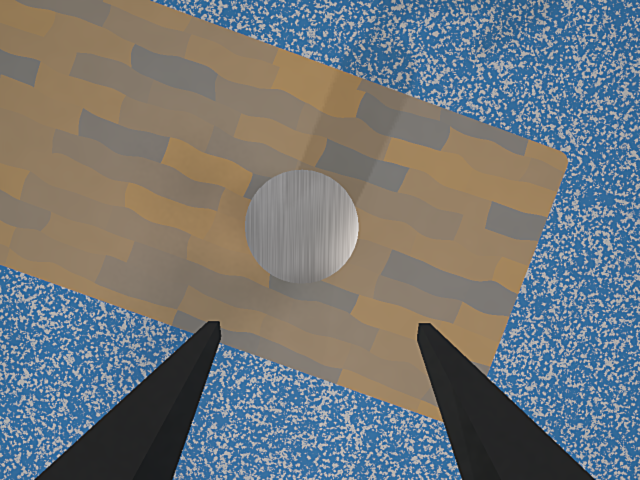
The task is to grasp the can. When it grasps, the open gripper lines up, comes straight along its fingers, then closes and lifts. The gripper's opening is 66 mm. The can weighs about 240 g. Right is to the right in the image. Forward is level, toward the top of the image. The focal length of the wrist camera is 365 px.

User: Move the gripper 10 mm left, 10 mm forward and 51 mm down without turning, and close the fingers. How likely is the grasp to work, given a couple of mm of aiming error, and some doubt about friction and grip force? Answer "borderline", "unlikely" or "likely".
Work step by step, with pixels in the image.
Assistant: Open fingertips: (227, 278) and (367, 279)
Their height above the table: 132 mm
Way in: clear.
The fingers overlap it by 2 mm from their tips.
They meet a corner or a slope.
That's too steep for friction to hold.
Answer: unlikely
